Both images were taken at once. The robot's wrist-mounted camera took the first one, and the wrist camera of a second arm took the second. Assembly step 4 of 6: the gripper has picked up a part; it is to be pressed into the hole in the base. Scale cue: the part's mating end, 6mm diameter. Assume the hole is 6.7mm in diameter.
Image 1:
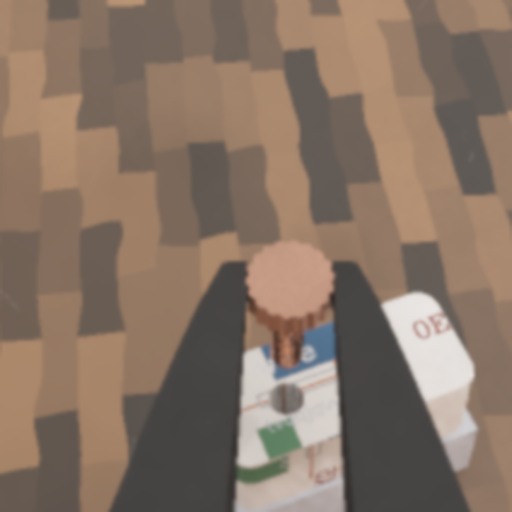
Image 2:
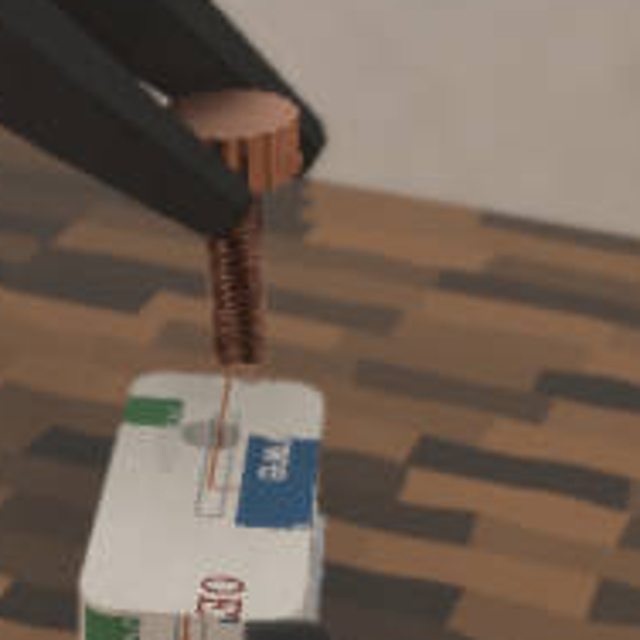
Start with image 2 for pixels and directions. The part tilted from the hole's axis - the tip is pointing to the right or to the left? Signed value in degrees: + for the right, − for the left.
5

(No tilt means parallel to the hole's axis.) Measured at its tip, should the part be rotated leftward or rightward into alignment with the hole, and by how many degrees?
Leftward, 5°

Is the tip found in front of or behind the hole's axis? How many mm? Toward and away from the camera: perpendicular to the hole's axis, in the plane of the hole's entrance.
1.4 mm in front

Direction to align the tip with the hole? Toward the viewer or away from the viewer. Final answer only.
away

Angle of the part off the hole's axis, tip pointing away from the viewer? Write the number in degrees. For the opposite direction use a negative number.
-1

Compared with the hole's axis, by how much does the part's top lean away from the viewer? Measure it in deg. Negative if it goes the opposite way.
1
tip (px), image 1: [286, 354]
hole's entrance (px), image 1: [286, 398]
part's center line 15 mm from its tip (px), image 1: [288, 314]
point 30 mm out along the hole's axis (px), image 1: [286, 308]
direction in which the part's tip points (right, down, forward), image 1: [-0.02, 0.60, 0.80]
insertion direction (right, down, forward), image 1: [0.00, 0.67, 0.75]
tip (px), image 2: [240, 358]
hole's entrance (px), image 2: [211, 434]
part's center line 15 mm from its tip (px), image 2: [233, 227]
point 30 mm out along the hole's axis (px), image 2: [220, 178]
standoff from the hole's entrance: 10.3 mm
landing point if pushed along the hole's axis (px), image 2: [236, 442]
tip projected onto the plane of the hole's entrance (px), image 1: [286, 383]

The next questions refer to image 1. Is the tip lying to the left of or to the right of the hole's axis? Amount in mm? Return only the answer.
0.1 mm right
